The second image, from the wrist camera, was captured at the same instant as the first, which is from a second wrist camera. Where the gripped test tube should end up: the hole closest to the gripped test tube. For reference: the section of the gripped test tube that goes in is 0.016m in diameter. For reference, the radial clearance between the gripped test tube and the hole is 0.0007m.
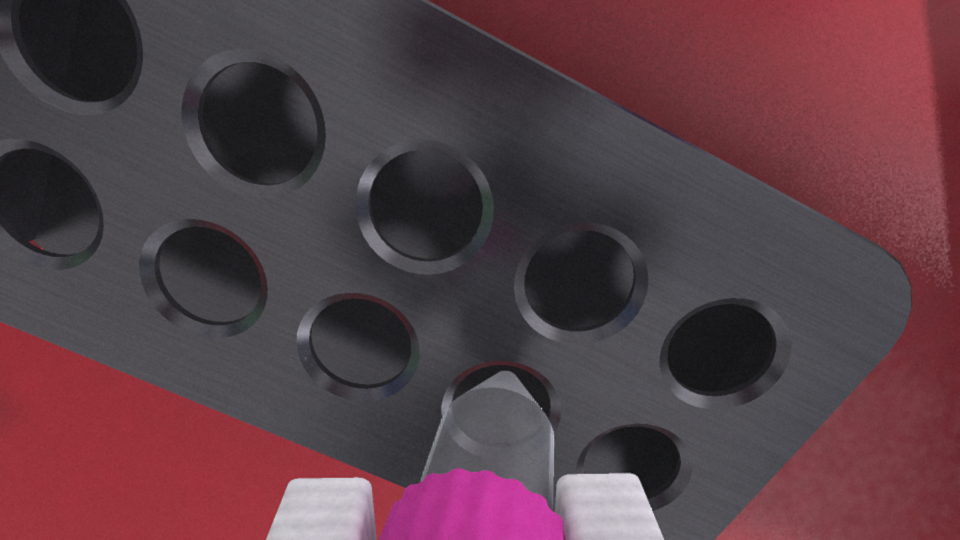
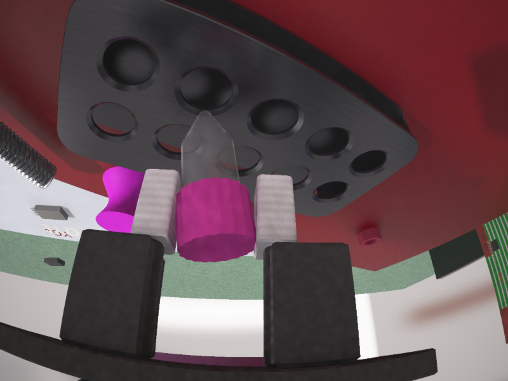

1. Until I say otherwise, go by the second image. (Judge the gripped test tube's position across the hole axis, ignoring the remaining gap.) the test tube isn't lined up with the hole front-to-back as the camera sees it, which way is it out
back, away from the camera
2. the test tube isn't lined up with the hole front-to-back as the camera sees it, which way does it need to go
forward, toward the camera
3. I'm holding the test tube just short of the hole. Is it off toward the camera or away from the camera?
It's off away from the camera.
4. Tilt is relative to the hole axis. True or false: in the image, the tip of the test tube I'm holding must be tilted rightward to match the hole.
True
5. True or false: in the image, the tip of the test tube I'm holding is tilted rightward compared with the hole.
False
